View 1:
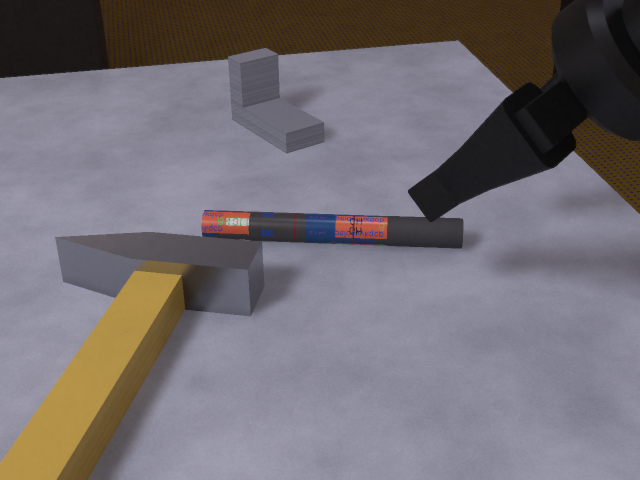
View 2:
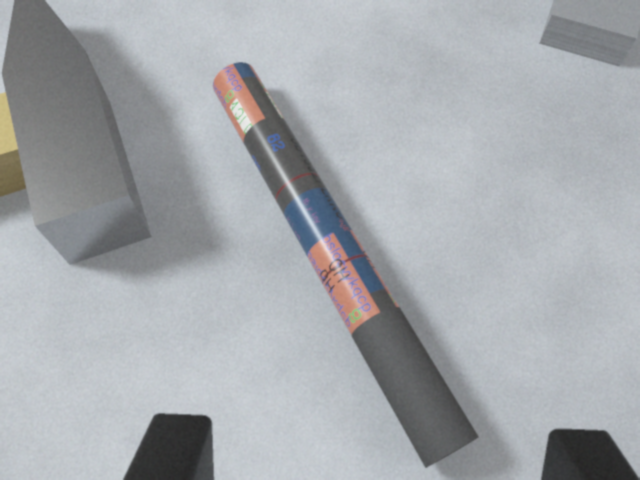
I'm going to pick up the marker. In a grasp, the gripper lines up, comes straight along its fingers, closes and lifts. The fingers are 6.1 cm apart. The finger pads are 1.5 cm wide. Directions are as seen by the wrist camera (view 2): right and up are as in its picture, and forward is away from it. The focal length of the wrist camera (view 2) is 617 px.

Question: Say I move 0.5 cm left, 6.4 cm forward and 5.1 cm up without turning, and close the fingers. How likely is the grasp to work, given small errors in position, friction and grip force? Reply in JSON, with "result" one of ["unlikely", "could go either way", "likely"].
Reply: {"result": "unlikely"}

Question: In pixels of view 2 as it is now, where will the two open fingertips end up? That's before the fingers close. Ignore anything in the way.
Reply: [235, 205] and [445, 211]

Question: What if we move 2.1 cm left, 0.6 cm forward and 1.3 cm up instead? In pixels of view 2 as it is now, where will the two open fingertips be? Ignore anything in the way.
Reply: [110, 378] and [420, 389]

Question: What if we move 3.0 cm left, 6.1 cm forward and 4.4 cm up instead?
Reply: [145, 228] and [359, 235]

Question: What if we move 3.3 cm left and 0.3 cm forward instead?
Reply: [44, 450] and [361, 462]
